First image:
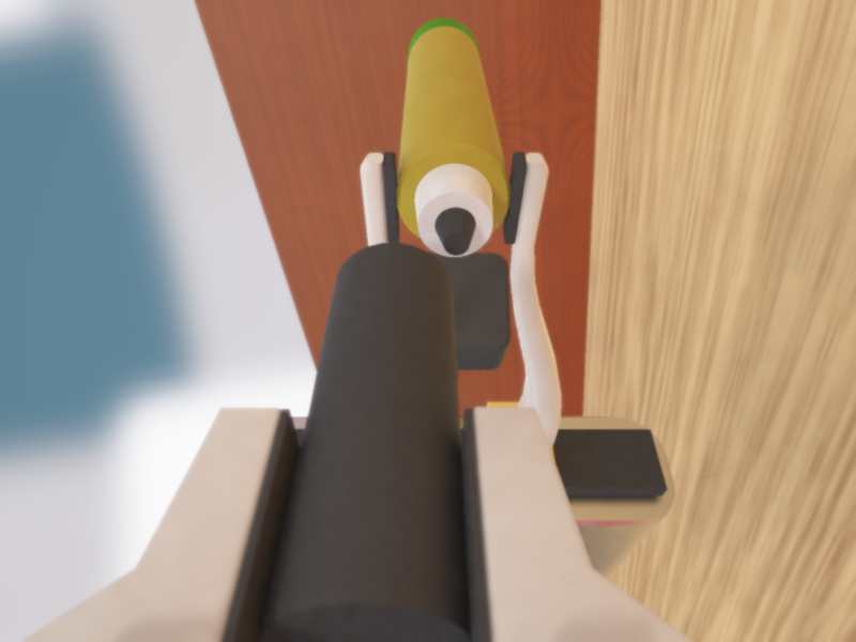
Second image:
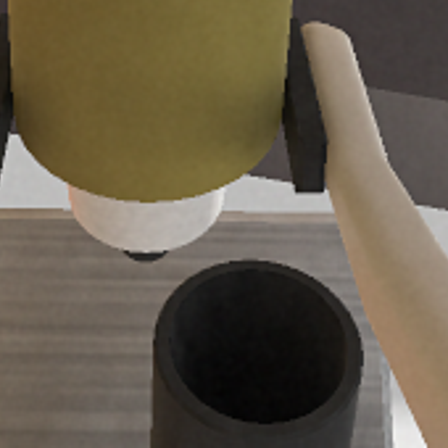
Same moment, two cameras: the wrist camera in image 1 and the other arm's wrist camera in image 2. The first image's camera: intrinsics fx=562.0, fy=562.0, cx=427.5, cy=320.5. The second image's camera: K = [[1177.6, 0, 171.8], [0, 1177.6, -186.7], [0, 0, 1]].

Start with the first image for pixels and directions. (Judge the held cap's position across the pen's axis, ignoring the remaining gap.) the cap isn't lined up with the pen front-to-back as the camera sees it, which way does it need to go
forward, toward the camera
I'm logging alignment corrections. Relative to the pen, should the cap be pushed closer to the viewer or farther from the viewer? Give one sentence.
It should be pushed closer to the viewer.
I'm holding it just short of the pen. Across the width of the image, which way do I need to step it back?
To the right.
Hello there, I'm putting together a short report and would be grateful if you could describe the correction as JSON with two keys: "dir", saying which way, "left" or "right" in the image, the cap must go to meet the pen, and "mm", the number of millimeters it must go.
{"dir": "right", "mm": 9.0}
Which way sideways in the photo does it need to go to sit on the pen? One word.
right
